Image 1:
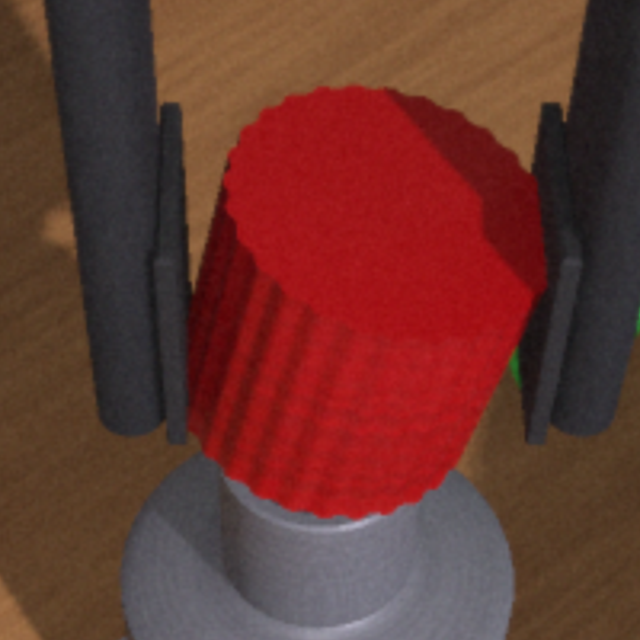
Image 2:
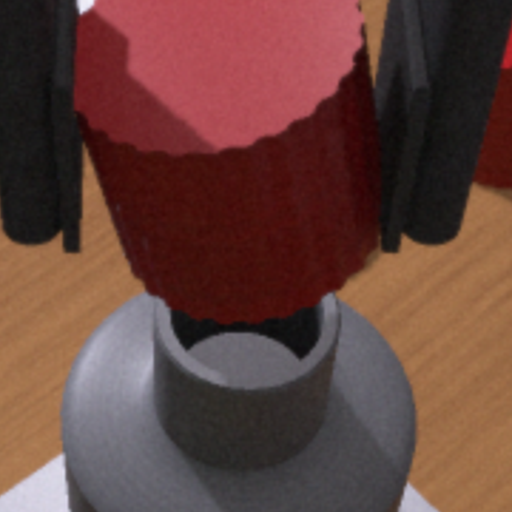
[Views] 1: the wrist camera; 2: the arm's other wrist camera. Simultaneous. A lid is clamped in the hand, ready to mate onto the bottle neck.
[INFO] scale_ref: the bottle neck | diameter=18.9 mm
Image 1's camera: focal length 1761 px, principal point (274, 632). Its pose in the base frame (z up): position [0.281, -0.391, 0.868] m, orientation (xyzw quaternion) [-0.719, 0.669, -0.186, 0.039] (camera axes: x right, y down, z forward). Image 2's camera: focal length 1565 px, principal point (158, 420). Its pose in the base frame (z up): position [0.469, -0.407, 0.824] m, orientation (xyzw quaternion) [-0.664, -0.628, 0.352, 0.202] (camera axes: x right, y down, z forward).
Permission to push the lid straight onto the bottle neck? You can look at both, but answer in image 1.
No. Tilt the lid's rear end 12° left and 2° away from the camera, pivoting on its leading end. Shift the lid 3 mm away from the camera. Then guide it straight on.
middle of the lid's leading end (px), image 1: (323, 394)
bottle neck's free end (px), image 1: (321, 447)
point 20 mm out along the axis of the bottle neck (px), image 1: (326, 290)
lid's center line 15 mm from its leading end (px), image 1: (367, 275)
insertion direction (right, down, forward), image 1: [0.00, 0.55, 0.83]
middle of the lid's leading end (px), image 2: (252, 216)
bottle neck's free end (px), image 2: (247, 312)
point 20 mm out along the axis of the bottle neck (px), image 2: (257, 183)
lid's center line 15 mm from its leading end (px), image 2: (225, 103)
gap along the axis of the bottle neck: 11 mm
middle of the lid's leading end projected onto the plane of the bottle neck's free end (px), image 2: (247, 285)
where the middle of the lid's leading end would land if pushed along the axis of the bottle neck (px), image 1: (320, 476)

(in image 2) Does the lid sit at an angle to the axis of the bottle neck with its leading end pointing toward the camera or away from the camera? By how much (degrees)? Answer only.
2° toward

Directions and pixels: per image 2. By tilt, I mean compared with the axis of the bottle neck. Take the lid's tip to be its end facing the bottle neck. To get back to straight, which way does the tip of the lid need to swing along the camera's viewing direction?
Away from the camera

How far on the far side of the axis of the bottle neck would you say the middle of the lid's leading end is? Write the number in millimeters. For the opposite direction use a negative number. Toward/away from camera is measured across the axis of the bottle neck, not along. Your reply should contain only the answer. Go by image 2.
3

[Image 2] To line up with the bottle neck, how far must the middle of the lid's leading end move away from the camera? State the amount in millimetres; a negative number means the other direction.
-3
